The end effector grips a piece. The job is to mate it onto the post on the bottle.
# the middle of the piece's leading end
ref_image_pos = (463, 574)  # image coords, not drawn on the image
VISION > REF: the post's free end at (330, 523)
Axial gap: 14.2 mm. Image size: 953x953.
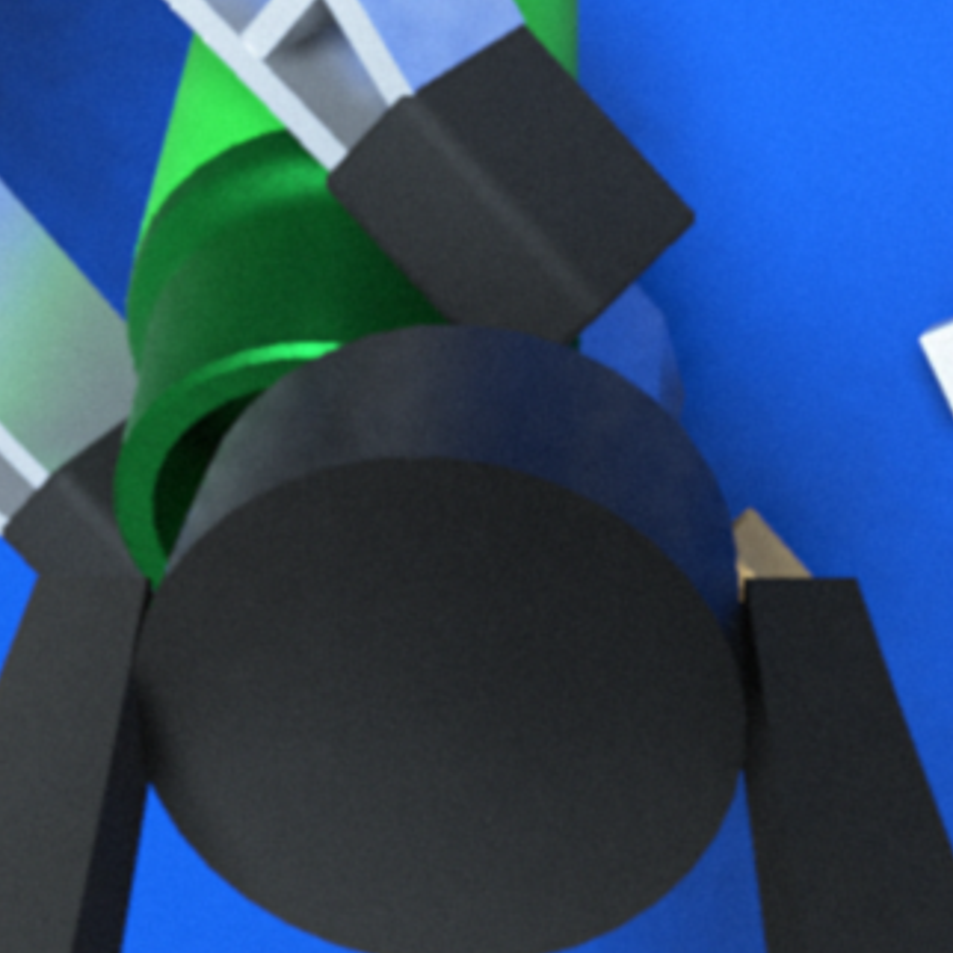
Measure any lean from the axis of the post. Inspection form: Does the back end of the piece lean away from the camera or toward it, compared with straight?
The back end leans 12° toward the camera.

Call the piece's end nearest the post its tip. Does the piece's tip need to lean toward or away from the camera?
It needs to lean toward the camera.

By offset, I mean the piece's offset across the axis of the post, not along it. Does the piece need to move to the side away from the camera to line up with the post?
Yes

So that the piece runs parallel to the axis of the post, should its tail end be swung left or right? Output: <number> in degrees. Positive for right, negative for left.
4

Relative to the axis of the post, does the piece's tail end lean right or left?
Left
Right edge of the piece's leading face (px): (735, 609)
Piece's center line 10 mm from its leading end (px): (447, 660)
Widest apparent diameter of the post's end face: 419 px
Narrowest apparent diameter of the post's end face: 309 px
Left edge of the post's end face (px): (121, 504)
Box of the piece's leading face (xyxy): [195, 323, 738, 794]
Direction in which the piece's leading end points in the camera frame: [0.09, -0.49, 0.87]
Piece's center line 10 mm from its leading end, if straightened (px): (457, 689)
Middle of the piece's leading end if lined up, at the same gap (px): (312, 666)
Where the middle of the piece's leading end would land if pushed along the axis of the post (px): (471, 431)
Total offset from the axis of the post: 13.3 mm
